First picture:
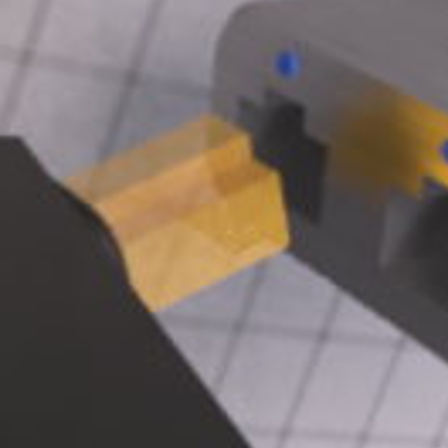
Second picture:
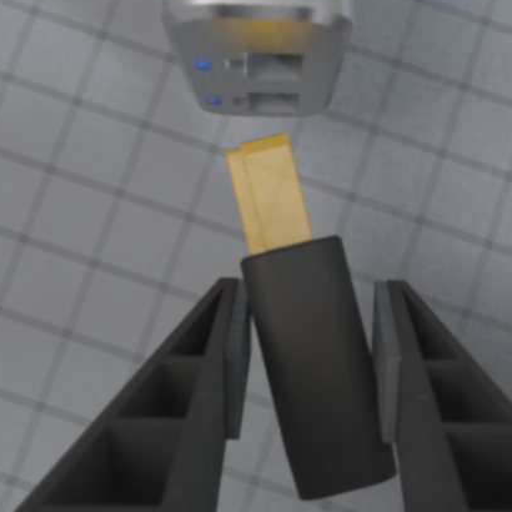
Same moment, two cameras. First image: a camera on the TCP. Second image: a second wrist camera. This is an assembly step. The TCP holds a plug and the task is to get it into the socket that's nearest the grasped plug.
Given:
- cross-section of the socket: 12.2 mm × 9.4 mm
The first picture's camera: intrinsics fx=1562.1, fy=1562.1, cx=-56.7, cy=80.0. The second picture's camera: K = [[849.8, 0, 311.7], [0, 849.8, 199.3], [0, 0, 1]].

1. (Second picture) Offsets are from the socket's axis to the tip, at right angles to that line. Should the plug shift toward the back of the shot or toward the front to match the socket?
Toward the back
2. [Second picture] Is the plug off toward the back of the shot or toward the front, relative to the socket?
Toward the front
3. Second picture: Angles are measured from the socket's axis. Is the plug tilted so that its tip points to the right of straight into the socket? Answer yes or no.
no
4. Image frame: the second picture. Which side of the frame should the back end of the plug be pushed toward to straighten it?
Left
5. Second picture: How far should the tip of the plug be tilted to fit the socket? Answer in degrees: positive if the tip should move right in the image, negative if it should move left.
+15°
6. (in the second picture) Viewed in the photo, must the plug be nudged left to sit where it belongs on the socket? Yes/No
No
